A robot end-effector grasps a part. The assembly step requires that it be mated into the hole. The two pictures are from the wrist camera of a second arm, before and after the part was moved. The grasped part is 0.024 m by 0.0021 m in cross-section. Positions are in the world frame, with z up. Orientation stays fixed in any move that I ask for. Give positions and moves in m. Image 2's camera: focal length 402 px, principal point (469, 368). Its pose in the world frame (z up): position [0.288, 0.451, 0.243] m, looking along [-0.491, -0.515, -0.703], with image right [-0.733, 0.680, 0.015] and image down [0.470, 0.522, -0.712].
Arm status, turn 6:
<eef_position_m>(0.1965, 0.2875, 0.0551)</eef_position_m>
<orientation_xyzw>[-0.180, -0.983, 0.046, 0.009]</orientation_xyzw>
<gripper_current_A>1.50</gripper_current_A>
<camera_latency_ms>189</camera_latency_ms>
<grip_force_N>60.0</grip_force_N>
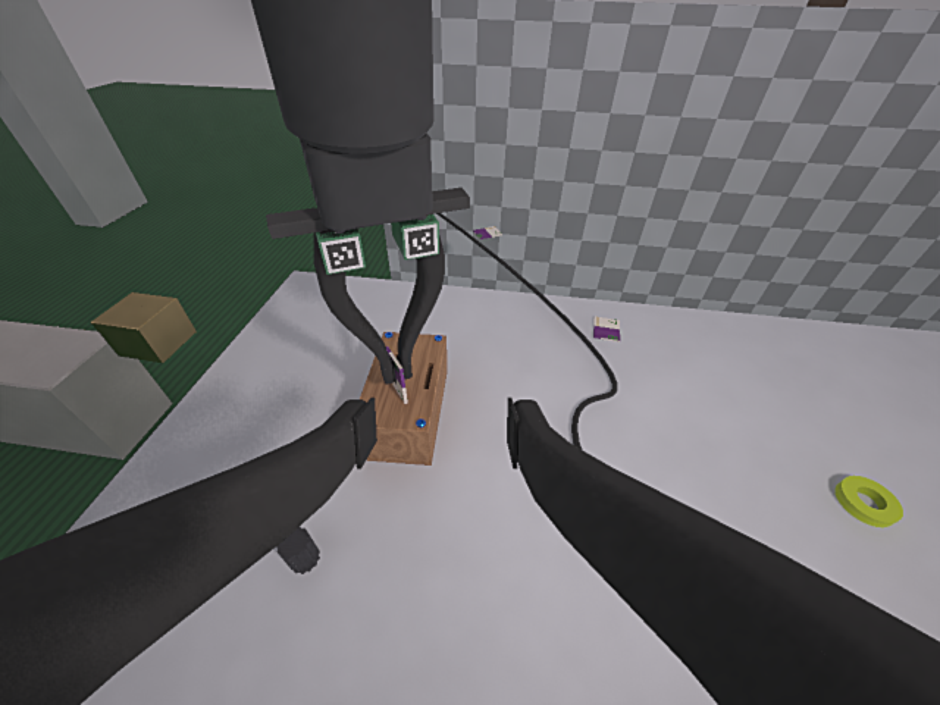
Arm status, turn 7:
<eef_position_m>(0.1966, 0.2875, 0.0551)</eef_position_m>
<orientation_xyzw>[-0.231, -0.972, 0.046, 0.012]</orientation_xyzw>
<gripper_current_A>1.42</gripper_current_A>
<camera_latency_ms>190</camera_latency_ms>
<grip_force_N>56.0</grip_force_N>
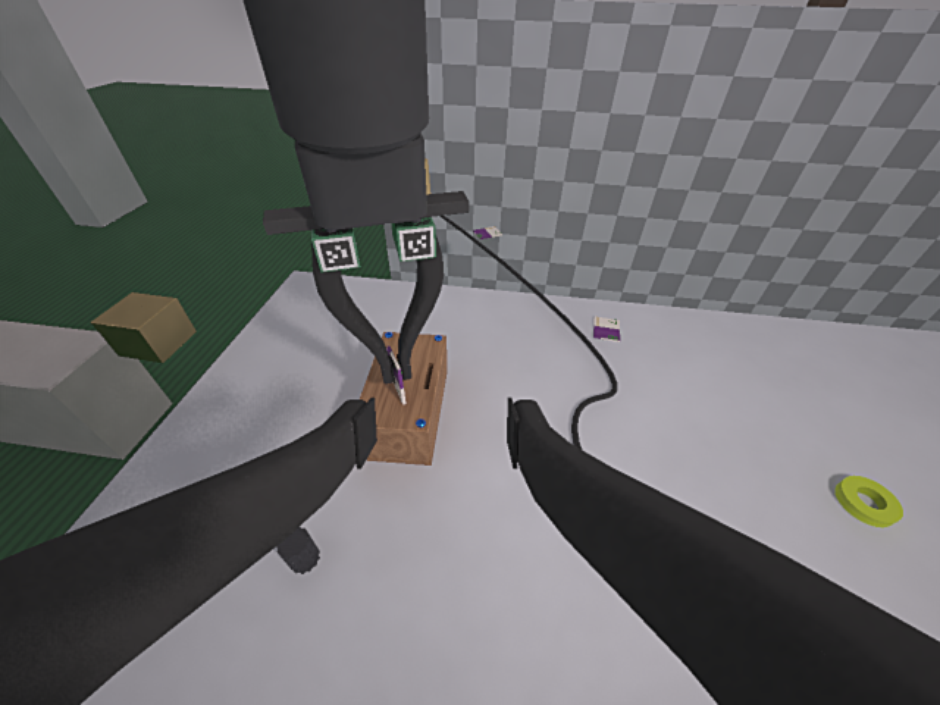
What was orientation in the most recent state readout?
[-0.231, -0.972, 0.046, 0.012]
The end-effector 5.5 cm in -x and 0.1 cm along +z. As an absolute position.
(0.1416, 0.2875, 0.0561)
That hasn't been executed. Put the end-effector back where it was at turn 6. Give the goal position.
(0.1965, 0.2875, 0.0551)
